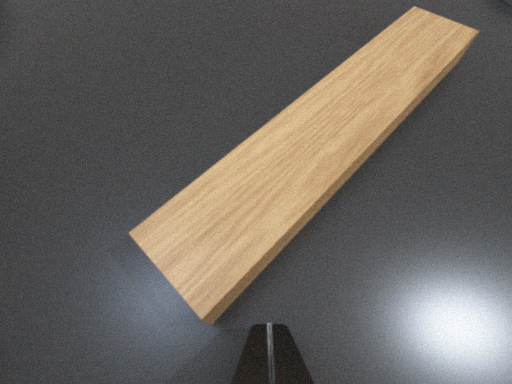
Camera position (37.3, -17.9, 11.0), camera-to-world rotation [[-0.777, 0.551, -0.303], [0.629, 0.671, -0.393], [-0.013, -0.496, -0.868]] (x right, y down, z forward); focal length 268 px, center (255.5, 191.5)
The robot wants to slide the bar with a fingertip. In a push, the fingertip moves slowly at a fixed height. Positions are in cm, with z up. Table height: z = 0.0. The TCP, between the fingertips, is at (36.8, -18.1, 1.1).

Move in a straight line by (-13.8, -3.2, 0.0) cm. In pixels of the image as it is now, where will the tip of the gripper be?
(427, 94)

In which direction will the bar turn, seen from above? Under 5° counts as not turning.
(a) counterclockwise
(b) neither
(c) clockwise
b

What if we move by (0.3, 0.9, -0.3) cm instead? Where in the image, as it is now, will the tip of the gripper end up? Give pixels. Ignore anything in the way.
(279, 359)

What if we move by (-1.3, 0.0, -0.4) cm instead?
(296, 304)
